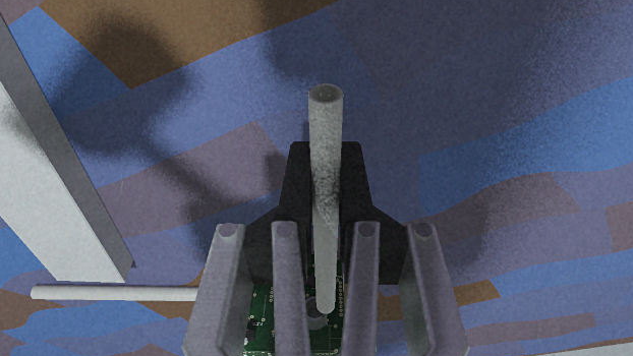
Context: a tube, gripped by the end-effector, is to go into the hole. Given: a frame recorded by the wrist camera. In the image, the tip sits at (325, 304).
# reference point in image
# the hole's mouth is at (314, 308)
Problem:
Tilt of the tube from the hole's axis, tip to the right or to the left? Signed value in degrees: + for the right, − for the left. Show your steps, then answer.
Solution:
Tip at (325, 304)
50 mm back along its center line: (325, 253)
If it were straight, that would be at (328, 253)
The difference has a component of 2.5 px to the left
At about 2.4 px/mm, that's 2.5 / 2.4 = 1.0 mm
Its tail end leans asin(1.0 / 50) = 1° that way, so its tip points to the right
So: 1
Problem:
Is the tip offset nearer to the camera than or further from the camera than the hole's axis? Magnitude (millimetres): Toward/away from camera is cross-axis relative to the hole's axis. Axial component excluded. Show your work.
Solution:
Tip at (325, 304), hole at (314, 308)
Gap along the axis ≈ 4.0 mm
Pushed straight in, it lands at (325, 308)
Its miss has a component of 0.5 px further from the camera
Scale that way ≈ 1.9 px/mm
Offset = 0.5 / 1.9 = 0.3 mm
So: Further, 0.3 mm
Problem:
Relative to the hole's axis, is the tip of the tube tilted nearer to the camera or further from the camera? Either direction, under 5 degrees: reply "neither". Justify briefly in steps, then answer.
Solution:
If it were straight, the tube would be seen about 24° from end-on
It's seen about 24° from end-on
Its tail end leans 24 - 24 = 0°
So: neither
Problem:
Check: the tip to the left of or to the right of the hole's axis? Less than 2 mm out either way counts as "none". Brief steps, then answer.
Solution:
Tip at (325, 304), hole at (314, 308)
Gap along the axis ≈ 4.0 mm
Pushed straight in, it lands at (325, 308)
Its miss has a component of 10.7 px to the right
Scale that way ≈ 1.94 px/mm
Offset = 10.7 / 1.94 = 5.5 mm
So: Right
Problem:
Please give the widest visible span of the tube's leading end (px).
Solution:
19 px
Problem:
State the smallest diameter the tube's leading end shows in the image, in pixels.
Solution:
18 px
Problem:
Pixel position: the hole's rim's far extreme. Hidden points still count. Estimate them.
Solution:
(315, 298)
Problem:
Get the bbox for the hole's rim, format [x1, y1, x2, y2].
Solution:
[304, 298, 324, 318]
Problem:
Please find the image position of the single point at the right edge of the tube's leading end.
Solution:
(334, 304)
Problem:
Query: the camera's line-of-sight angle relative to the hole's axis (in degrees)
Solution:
23 degrees
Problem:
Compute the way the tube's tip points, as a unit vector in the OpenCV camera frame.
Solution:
[0.00, 0.68, 0.73]
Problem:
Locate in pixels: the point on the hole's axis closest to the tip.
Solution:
(314, 304)
